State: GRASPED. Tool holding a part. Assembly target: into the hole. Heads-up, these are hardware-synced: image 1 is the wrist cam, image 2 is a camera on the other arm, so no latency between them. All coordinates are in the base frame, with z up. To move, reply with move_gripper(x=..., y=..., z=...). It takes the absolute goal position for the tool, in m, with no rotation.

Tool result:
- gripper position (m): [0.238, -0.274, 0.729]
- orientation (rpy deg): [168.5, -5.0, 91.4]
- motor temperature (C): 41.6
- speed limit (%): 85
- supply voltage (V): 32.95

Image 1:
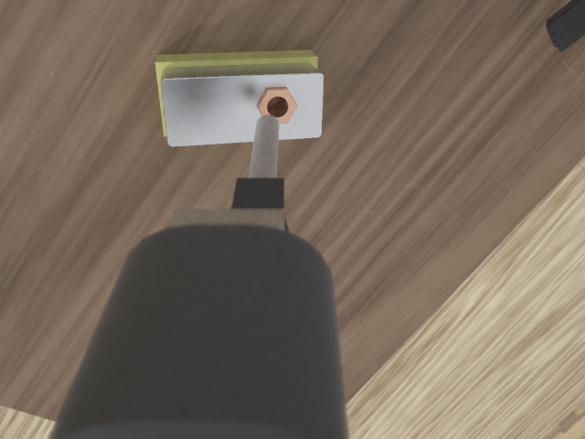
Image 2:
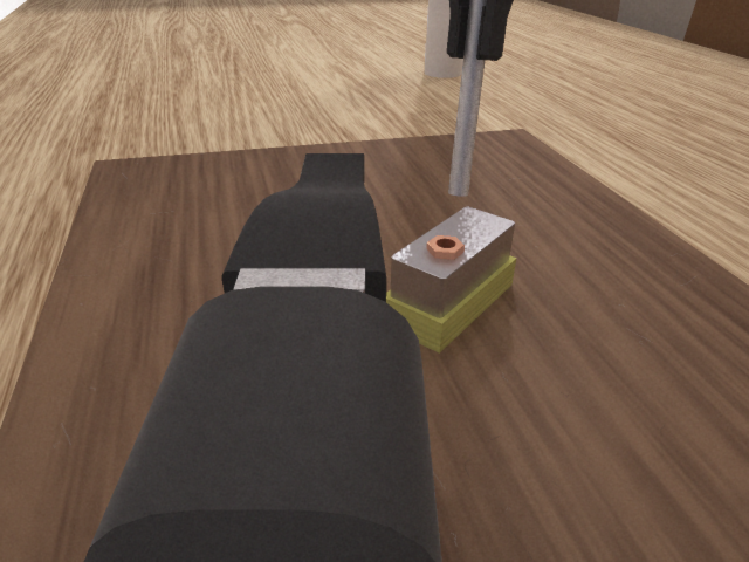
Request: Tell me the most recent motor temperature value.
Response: 41.6 C
